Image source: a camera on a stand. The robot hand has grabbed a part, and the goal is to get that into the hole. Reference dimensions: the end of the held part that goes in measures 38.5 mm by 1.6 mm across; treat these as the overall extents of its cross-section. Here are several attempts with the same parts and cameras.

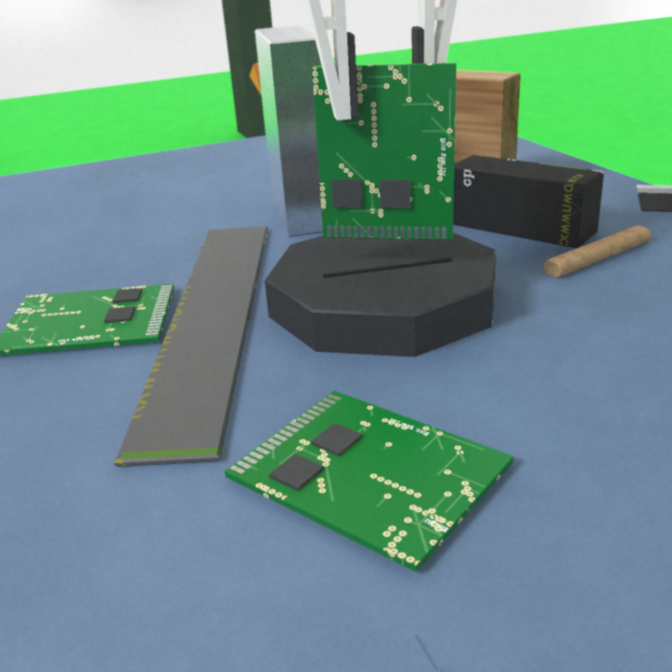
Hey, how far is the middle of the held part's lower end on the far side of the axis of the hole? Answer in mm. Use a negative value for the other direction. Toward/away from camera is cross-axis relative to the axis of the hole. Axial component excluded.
0.3

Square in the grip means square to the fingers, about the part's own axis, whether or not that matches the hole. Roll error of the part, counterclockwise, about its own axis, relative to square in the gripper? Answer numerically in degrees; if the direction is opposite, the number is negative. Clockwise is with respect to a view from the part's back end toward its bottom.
-21

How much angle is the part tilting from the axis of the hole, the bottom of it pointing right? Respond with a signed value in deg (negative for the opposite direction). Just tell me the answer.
0

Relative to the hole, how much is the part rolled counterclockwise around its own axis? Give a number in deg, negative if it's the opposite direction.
-21
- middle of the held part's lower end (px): (387, 238)
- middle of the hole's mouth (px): (388, 267)

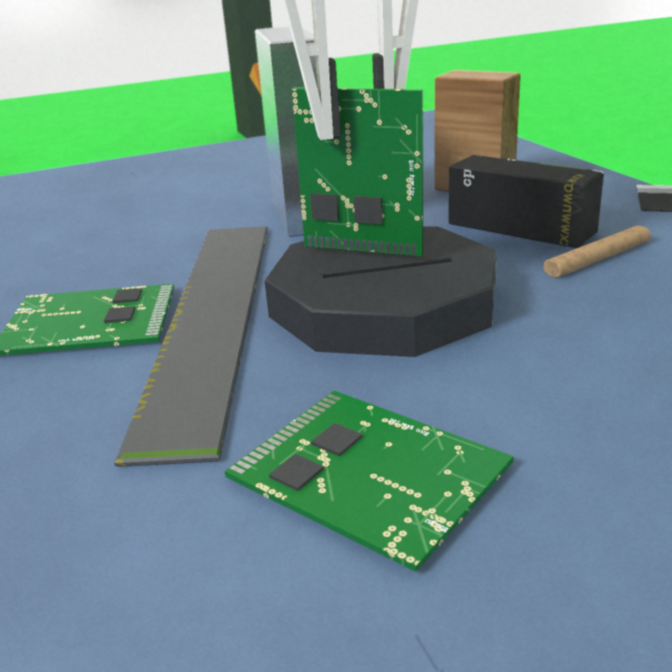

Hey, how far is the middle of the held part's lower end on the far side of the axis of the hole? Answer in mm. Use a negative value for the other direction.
9.6

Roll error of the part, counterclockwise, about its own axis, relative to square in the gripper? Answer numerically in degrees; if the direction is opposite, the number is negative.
-30

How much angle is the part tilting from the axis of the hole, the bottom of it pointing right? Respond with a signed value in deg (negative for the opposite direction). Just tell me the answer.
0

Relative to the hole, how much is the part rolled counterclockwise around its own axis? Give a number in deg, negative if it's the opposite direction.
-30
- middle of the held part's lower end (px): (362, 250)
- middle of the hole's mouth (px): (388, 267)

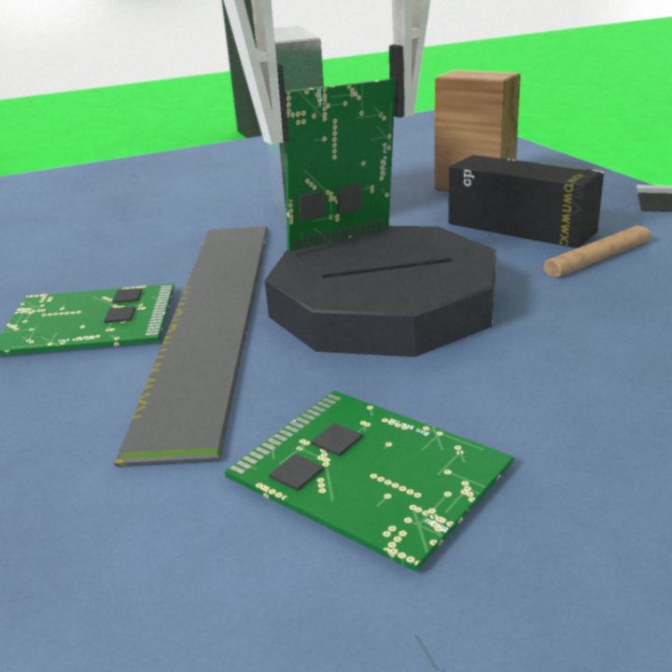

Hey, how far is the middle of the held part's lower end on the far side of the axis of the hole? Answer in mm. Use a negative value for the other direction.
22.7

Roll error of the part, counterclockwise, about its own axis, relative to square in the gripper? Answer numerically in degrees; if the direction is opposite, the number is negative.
1

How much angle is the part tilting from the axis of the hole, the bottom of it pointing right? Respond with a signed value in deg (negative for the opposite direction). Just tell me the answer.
-4

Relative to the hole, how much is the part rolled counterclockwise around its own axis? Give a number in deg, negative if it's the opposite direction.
22
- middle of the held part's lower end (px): (339, 239)
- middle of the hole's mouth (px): (388, 267)

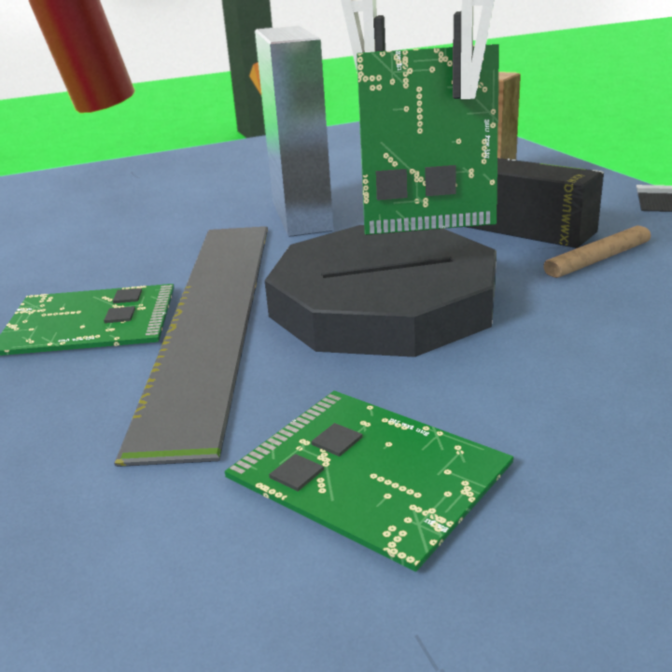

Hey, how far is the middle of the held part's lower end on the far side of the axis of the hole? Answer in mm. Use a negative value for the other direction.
-2.4

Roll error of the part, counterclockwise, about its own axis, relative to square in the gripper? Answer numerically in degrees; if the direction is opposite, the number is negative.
19

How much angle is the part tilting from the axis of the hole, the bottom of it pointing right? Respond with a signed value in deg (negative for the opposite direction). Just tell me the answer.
0

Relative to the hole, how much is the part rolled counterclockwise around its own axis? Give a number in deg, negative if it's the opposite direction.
-4
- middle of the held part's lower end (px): (430, 229)
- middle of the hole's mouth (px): (388, 267)

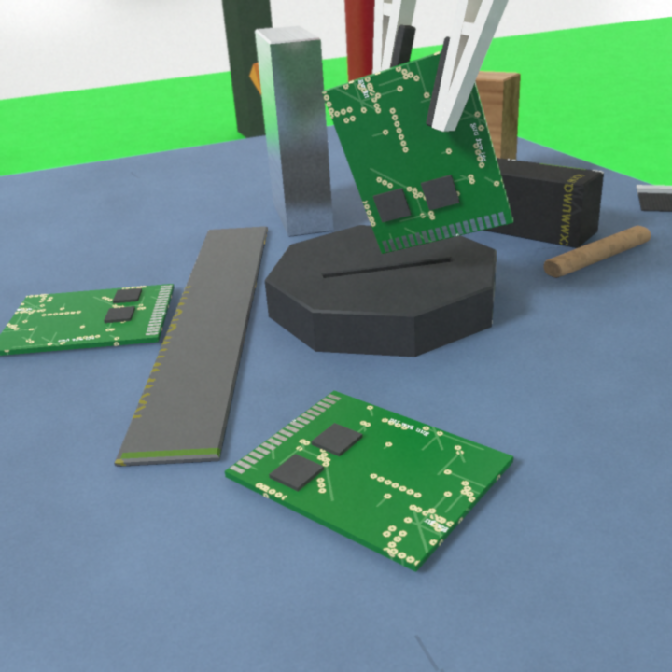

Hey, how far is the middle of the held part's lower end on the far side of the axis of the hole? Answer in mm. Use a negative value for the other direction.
-8.0

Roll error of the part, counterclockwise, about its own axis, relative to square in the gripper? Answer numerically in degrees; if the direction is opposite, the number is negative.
33

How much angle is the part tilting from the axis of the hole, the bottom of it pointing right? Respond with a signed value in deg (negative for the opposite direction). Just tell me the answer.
17

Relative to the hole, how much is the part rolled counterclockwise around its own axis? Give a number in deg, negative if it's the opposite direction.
-24
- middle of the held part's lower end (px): (445, 238)
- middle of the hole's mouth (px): (388, 267)

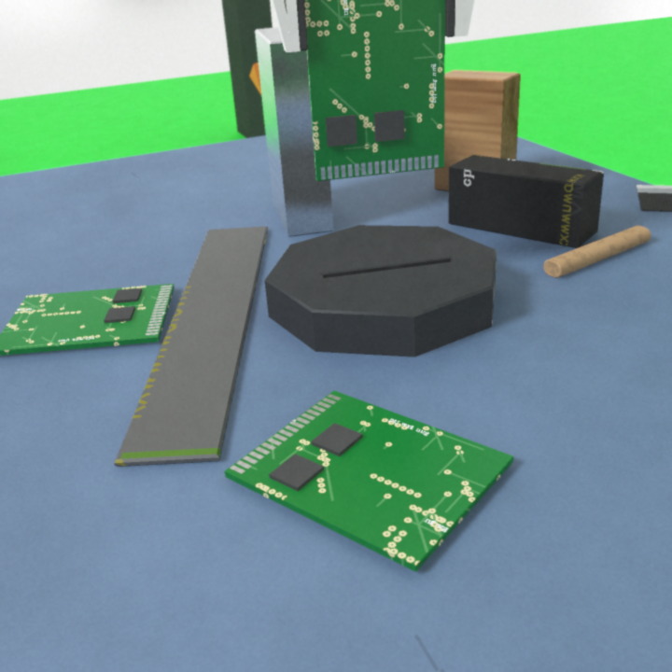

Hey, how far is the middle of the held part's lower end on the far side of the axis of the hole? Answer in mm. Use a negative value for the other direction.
8.5

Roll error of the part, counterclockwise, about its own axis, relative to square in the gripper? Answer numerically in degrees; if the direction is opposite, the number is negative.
0

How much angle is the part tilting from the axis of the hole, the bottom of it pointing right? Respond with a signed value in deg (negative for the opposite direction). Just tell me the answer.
0

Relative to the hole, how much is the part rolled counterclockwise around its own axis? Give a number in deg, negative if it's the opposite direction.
0
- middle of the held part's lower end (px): (380, 173)
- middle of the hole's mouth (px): (388, 267)

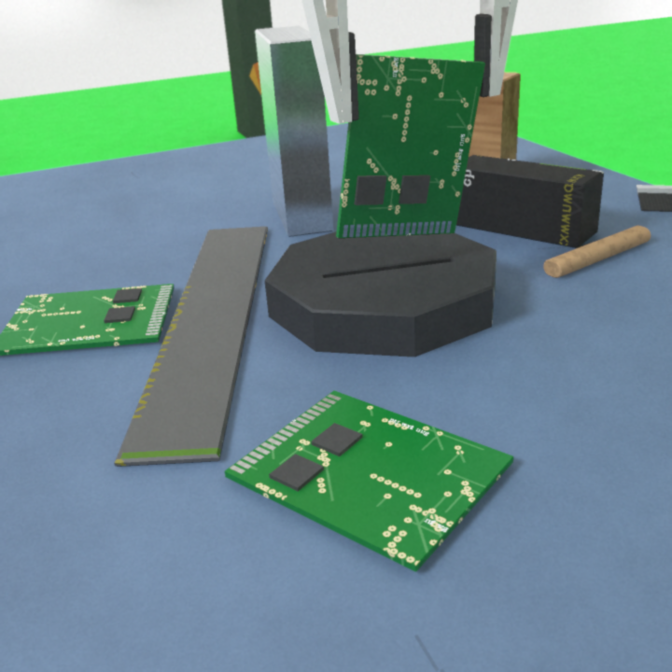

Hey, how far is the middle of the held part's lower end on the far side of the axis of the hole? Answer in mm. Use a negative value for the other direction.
-2.4

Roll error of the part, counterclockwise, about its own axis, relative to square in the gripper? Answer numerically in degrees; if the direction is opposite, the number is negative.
-4

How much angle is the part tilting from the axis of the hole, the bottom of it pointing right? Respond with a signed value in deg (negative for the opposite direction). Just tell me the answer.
-9

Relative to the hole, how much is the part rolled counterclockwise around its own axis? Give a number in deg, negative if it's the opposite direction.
13
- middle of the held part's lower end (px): (397, 235)
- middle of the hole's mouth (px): (388, 267)

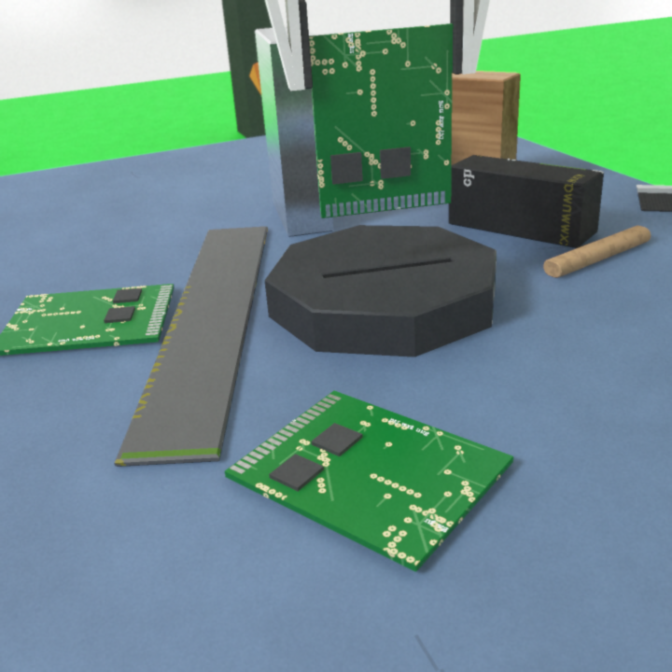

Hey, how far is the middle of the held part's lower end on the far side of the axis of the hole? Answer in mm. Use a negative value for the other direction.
0.0

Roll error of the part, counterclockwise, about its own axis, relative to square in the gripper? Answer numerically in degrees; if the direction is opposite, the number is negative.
0

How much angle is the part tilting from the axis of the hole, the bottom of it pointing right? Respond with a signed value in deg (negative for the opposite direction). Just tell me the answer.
0

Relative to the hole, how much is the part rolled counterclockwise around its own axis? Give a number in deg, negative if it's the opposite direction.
0
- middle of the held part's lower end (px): (386, 210)
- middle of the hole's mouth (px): (388, 267)
